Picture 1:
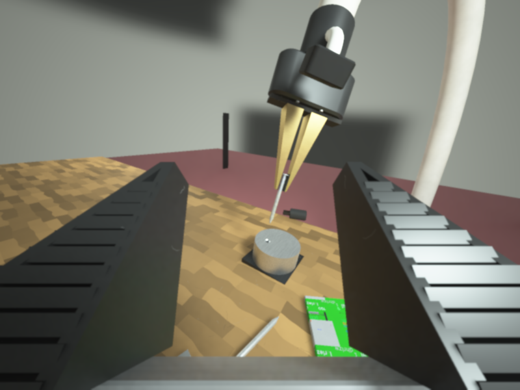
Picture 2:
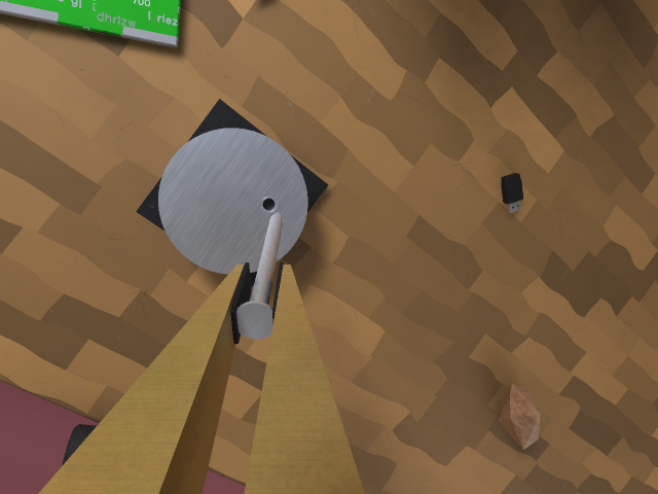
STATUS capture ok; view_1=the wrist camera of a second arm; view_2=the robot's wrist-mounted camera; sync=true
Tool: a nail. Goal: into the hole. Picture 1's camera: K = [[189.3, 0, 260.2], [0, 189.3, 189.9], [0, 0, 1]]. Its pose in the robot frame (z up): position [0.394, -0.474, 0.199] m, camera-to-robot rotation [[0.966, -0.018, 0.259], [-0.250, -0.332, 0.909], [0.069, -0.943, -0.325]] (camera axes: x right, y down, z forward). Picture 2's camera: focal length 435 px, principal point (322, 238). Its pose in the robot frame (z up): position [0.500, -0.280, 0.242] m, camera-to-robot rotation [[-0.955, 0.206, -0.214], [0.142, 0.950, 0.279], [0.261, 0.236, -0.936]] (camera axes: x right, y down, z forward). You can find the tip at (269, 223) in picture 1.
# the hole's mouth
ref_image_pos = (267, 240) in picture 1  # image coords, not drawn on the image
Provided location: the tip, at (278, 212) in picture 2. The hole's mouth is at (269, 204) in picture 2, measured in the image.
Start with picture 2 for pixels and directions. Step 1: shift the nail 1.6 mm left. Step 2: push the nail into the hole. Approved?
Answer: Not yet. Tilt the nail's back end 9.8° right and 15.0° up in the image, pivoting on its tip. Then make that move, and slide it straight in.
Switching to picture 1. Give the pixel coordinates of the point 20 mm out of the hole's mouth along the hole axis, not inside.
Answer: (269, 229)
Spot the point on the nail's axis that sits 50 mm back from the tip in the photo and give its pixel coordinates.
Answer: (279, 190)
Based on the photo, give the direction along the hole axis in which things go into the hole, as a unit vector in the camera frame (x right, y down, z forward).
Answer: [-0.15, 0.92, 0.37]
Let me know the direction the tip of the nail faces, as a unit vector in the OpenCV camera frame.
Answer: [-0.29, 0.95, 0.09]
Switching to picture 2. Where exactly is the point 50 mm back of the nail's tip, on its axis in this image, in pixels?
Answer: (265, 273)
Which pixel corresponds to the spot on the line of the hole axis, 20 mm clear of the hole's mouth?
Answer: (272, 209)
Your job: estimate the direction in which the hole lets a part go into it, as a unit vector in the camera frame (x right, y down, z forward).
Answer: [-0.19, -0.18, 0.96]
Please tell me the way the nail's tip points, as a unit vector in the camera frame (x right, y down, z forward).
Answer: [-0.01, -0.43, 0.90]
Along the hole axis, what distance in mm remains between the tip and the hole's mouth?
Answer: 30.8 mm
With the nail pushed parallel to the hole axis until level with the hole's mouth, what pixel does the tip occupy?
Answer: (272, 204)
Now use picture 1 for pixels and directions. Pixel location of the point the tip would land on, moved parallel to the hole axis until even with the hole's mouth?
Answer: (266, 240)
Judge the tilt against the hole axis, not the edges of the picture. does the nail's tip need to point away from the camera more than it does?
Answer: yes
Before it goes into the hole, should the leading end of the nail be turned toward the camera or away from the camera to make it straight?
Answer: away
